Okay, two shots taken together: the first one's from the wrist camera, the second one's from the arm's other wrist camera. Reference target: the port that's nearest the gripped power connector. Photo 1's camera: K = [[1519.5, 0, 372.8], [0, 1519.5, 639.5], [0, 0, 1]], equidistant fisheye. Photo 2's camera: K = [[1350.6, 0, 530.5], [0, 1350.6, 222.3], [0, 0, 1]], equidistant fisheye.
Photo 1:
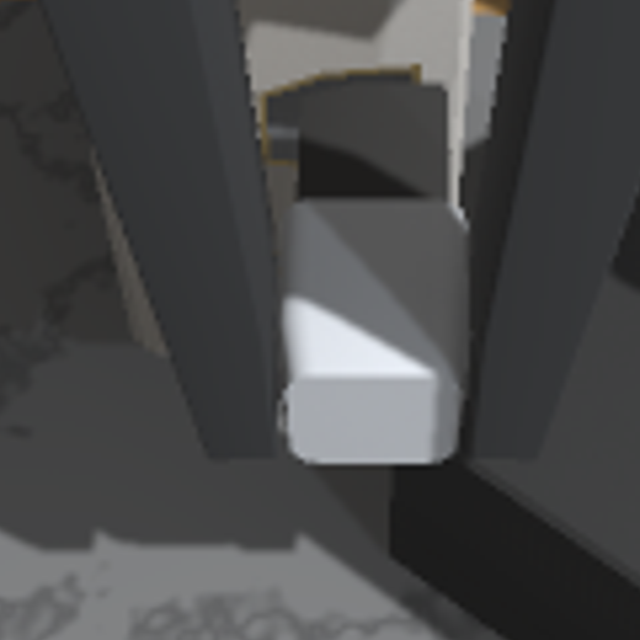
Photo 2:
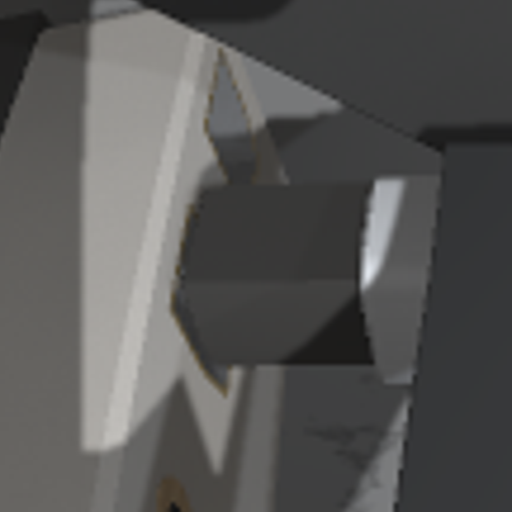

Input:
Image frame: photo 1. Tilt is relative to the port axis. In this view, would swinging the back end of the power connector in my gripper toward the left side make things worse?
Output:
Yes

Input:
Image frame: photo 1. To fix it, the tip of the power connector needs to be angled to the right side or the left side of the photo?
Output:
It needs to be angled to the left side.

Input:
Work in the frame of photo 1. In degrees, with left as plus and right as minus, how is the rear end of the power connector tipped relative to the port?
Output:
+6.5°

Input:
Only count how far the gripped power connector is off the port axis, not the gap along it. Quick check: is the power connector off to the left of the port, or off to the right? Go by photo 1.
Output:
It's off to the right.

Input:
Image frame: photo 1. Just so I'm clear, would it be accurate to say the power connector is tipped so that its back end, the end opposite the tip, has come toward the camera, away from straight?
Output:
Yes

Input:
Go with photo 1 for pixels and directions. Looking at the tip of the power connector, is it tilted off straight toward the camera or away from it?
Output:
Away
